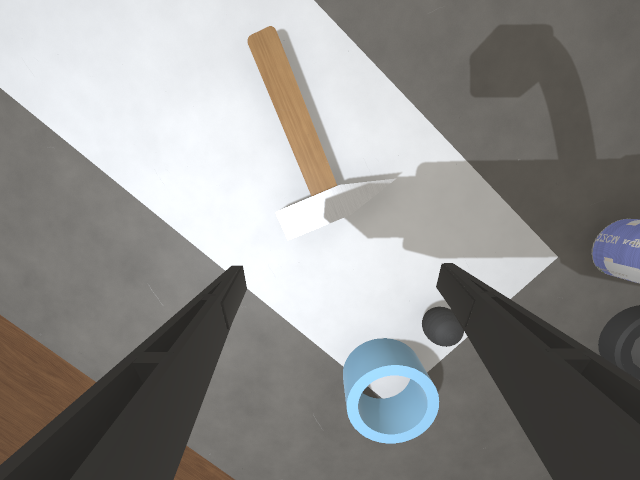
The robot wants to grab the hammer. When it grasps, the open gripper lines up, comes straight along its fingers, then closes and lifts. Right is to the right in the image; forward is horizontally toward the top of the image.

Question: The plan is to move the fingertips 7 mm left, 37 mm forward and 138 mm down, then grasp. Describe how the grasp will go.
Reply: A finger hits the hammer on the way in.
